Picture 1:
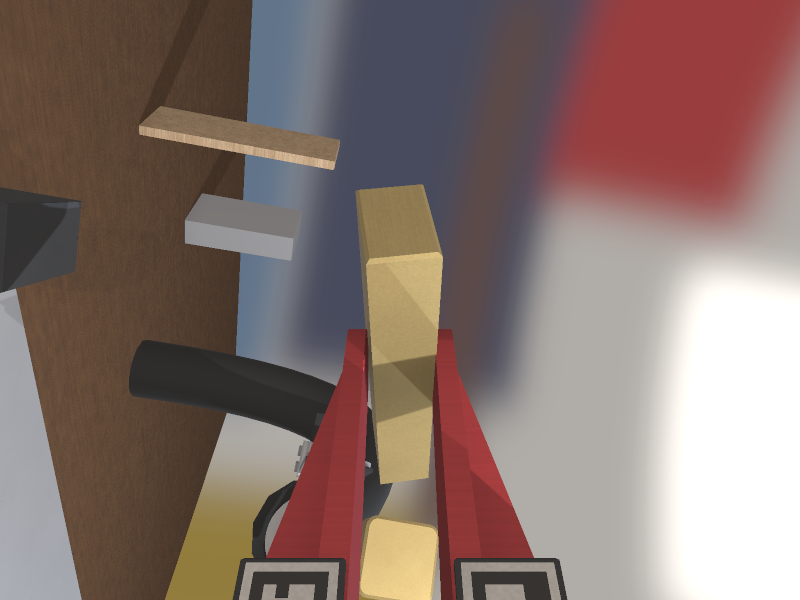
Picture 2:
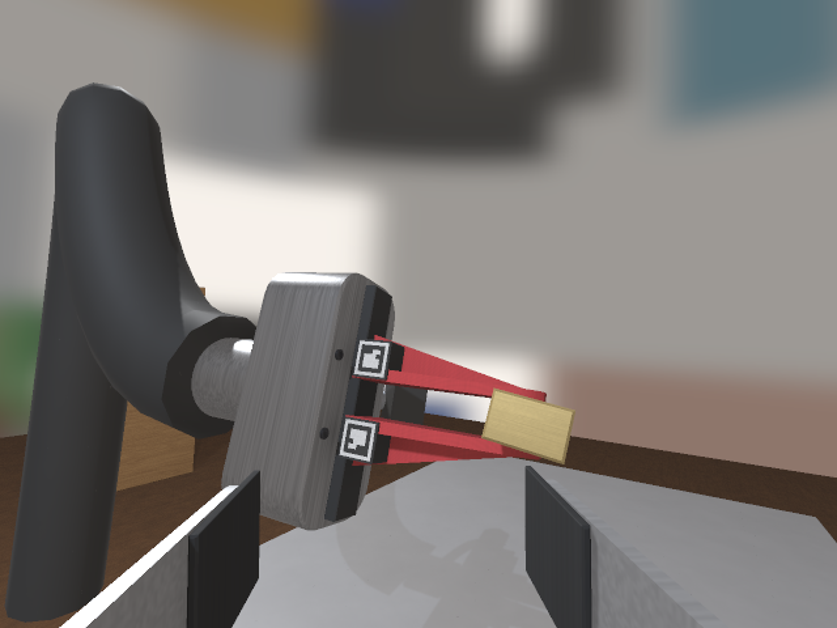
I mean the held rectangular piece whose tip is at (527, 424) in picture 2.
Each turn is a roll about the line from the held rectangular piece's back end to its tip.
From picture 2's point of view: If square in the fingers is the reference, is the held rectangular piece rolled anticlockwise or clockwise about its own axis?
Clockwise
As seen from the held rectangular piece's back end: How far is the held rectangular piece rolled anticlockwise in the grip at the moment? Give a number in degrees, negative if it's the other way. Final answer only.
8
